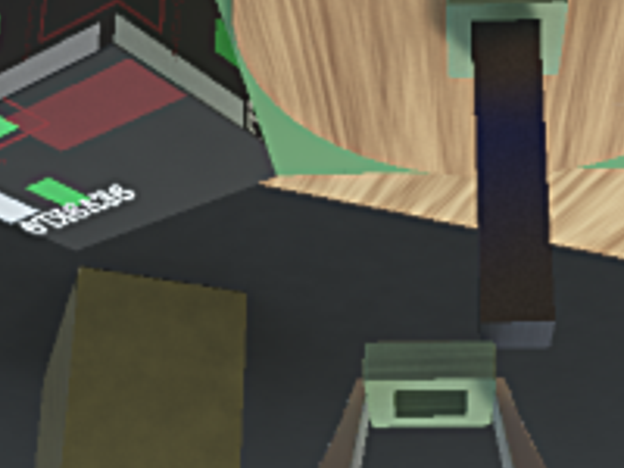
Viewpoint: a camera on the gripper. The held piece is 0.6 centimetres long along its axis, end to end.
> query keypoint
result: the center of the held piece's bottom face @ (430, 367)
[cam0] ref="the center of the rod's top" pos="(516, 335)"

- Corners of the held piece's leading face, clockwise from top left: (363, 341), (495, 339), (489, 389), (371, 391)

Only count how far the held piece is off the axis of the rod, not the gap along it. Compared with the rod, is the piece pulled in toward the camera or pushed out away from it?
Pushed out

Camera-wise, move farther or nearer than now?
Nearer
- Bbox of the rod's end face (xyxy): [480, 321, 555, 348]

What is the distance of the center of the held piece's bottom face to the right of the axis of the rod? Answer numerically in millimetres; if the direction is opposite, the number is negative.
-13.2

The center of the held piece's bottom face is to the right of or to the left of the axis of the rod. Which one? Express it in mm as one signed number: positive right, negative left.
-13.2

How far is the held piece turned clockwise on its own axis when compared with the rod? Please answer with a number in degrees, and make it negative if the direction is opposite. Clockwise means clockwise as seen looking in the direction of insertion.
2

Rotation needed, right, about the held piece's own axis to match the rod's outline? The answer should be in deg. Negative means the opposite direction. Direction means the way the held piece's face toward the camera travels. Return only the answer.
-2
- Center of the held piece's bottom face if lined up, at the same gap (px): (517, 355)

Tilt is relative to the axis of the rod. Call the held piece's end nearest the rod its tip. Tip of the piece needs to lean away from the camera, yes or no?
No

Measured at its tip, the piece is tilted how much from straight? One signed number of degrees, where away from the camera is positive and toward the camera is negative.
+4°
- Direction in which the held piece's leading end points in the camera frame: [-0.02, -0.94, 0.35]
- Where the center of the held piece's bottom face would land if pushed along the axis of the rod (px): (429, 347)
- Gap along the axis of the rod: 3.2 mm
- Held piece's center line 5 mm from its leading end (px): (430, 397)
